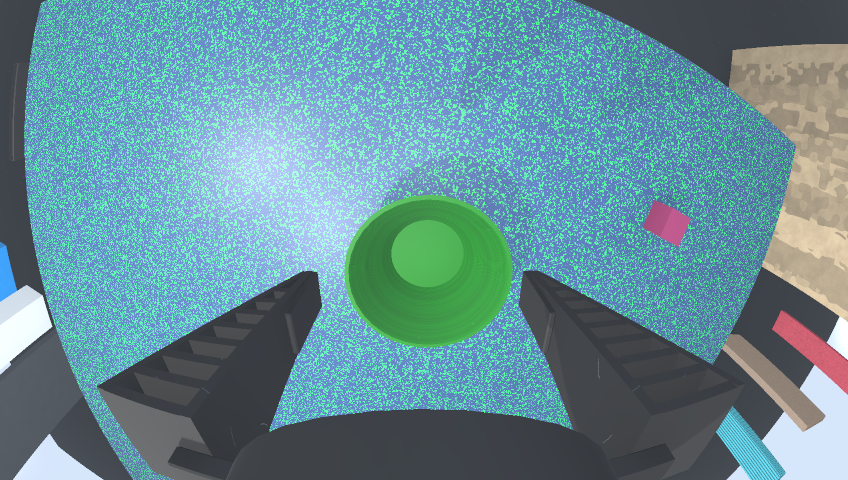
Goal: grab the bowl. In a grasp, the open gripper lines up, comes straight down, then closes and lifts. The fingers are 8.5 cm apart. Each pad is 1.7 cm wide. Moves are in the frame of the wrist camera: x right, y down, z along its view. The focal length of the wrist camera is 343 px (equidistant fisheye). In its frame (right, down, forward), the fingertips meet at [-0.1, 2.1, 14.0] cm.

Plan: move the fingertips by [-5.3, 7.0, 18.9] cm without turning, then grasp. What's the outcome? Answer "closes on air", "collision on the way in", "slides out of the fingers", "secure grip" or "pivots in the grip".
collision on the way in
